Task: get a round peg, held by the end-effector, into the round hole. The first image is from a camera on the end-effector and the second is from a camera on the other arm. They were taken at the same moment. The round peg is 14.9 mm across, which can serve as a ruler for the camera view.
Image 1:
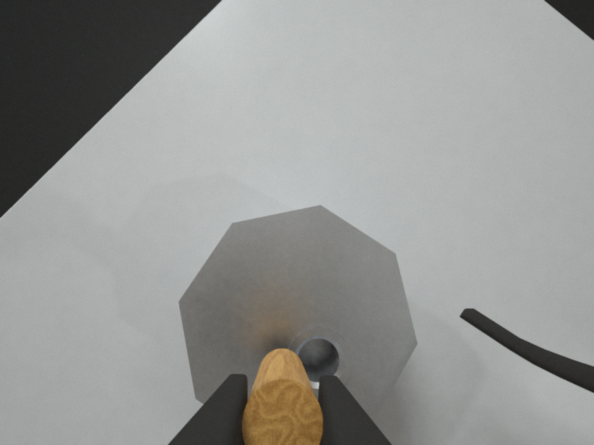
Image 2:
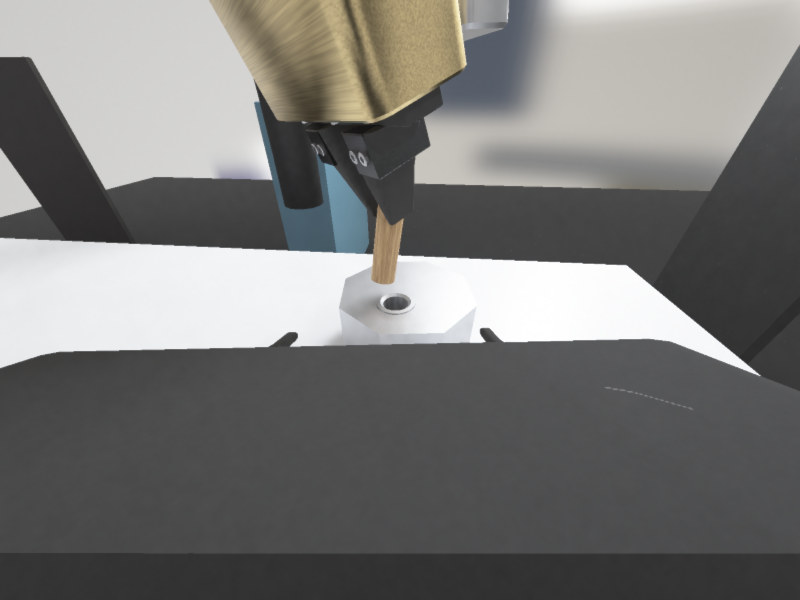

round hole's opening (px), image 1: (319, 361)
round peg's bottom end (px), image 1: (281, 372)
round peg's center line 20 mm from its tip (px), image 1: (281, 386)
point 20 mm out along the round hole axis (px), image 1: (327, 384)
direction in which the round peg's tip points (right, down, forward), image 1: [-0.05, 0.28, 0.96]
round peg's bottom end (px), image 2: (382, 279)
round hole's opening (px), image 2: (395, 301)
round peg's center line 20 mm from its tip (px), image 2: (386, 248)
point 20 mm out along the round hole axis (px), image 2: (395, 272)
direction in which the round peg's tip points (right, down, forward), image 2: [-0.14, 0.87, 0.48]
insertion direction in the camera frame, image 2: [0.00, 0.82, 0.57]
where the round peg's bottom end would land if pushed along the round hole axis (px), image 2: (383, 291)
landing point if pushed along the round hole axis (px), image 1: (281, 363)
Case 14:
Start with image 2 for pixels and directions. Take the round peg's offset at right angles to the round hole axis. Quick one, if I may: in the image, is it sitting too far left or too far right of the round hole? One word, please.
left
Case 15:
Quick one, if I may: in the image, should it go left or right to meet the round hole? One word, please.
right
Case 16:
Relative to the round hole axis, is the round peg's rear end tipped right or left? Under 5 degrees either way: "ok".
right
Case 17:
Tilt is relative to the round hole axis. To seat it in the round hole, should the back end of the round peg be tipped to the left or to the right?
left
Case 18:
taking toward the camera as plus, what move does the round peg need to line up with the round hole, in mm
+11.5 mm
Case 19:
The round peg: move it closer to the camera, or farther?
Closer
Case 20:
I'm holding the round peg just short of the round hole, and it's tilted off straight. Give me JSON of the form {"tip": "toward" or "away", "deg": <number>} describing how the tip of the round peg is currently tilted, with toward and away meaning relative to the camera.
{"tip": "toward", "deg": 6}
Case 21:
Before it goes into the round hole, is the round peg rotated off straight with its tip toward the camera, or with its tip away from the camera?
It's rotated with its tip toward the camera.
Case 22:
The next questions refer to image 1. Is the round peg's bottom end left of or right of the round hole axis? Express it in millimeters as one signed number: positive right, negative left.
-13.5
